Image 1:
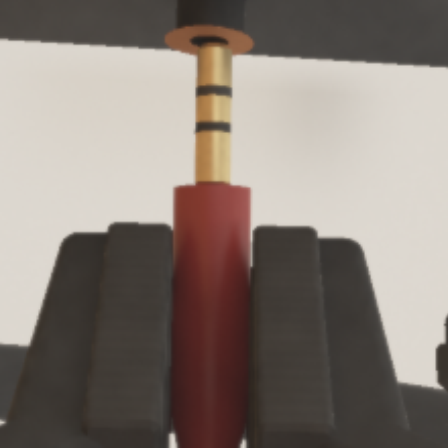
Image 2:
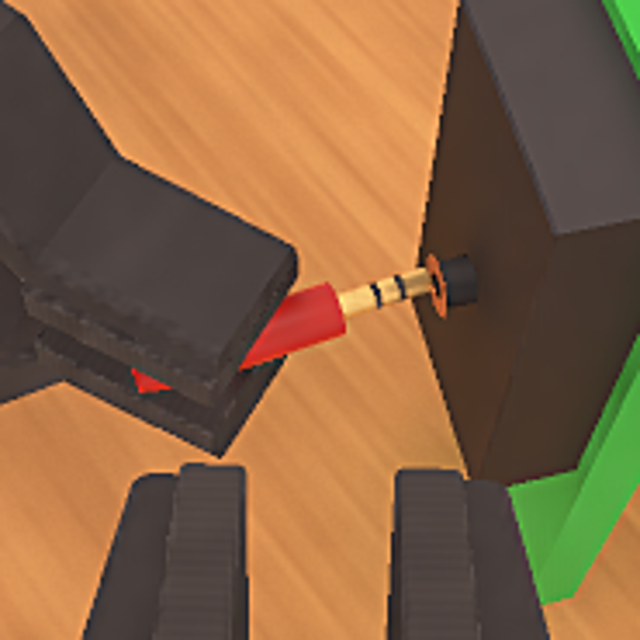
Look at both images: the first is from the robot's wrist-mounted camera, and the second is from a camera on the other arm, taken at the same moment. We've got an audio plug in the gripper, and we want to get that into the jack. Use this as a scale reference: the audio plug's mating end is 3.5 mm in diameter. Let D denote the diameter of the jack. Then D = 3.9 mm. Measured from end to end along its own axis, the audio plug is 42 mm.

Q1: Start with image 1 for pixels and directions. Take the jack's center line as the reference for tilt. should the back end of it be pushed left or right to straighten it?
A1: left

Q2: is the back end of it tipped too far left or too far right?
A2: right

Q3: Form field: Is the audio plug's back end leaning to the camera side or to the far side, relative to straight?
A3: The back end leans 8° to the far side.

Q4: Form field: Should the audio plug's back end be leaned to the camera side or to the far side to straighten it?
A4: The back end should be leaned 8° to the camera side.

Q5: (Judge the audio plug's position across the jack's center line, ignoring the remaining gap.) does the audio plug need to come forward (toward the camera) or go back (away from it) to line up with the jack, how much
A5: back, 1.1 mm

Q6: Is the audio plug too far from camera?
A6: No
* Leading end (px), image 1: (214, 45)
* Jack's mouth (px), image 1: (209, 41)
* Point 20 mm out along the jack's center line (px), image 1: (198, 240)
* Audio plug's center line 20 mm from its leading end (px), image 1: (211, 250)
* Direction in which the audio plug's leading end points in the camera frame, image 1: [0.01, -1.00, 0.09]
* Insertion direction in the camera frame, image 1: [0.05, -0.97, 0.23]
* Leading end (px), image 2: (429, 278)
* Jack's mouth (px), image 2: (437, 286)
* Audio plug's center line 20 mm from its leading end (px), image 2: (292, 322)
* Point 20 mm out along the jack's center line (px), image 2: (294, 316)
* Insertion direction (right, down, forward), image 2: [0.97, -0.22, 0.13]
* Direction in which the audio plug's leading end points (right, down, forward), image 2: [0.92, -0.32, 0.22]
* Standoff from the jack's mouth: 0.8 mm
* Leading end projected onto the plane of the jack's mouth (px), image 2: (435, 277)
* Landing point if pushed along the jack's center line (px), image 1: (214, 38)

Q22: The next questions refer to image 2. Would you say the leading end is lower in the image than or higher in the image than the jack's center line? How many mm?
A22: 1.2 mm higher
